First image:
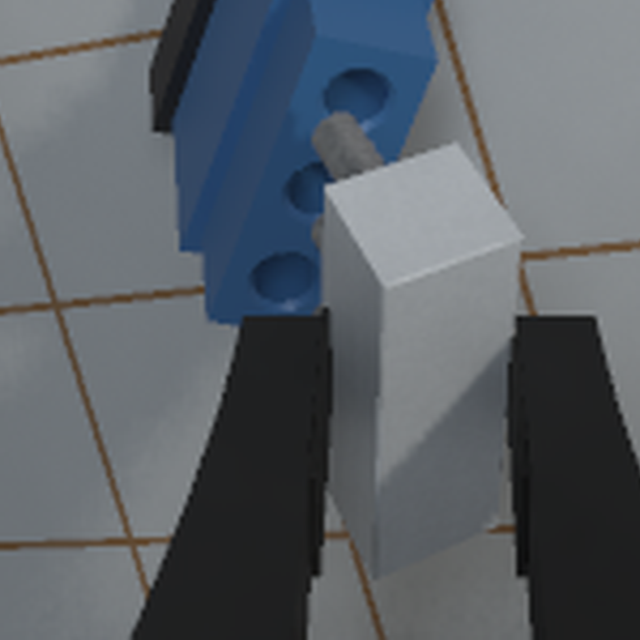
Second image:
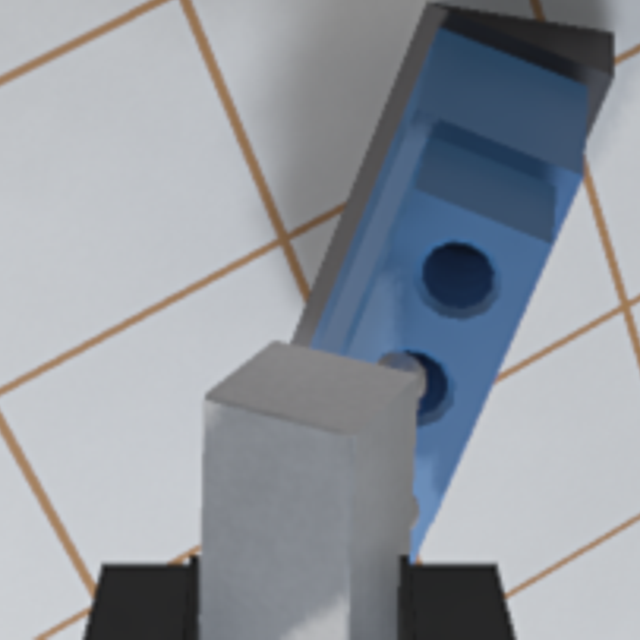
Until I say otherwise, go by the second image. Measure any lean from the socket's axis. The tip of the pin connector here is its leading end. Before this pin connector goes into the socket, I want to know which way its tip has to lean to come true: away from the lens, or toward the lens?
Toward the lens
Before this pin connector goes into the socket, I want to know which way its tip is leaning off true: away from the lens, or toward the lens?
Away from the lens
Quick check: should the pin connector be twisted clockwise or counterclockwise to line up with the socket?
clockwise
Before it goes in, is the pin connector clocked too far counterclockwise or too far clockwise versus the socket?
counterclockwise
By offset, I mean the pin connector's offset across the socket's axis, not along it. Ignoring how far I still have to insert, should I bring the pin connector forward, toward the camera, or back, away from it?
I should bring it forward.
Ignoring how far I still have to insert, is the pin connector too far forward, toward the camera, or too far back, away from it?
It's too far back.
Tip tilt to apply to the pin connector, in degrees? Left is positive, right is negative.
+18°
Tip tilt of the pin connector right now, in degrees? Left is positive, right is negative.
-18°
